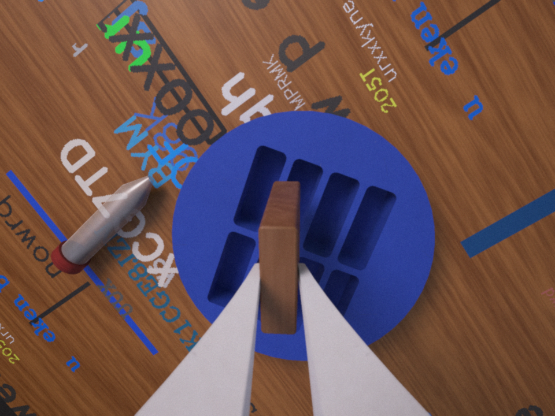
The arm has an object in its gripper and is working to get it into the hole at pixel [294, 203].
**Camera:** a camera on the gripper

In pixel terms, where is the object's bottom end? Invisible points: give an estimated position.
(286, 222)

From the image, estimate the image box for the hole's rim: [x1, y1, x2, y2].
[268, 159, 322, 244]

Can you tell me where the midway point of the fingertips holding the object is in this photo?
(279, 267)

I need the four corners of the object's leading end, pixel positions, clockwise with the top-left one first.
(274, 182), (299, 182), (298, 260), (275, 259)

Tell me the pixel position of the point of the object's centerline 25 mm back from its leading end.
(284, 240)

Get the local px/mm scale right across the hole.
1.6

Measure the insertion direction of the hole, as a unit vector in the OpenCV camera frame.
[0.09, -0.23, 0.97]

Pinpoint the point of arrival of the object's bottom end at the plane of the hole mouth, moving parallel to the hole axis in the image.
(288, 214)

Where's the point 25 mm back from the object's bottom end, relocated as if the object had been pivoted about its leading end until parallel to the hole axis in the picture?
(283, 235)

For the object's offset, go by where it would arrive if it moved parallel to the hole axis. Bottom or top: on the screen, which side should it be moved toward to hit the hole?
top

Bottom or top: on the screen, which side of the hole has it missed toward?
bottom

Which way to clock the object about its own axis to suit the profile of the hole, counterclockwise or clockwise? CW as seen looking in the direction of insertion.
Clockwise

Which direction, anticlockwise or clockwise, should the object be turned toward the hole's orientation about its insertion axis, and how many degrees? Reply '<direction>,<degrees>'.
clockwise,19

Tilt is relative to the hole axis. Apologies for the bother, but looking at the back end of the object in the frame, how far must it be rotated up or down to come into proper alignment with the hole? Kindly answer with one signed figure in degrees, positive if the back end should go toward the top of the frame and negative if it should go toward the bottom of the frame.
+6°

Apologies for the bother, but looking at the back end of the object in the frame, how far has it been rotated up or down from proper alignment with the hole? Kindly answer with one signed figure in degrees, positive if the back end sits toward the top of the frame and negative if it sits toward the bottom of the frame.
-6°
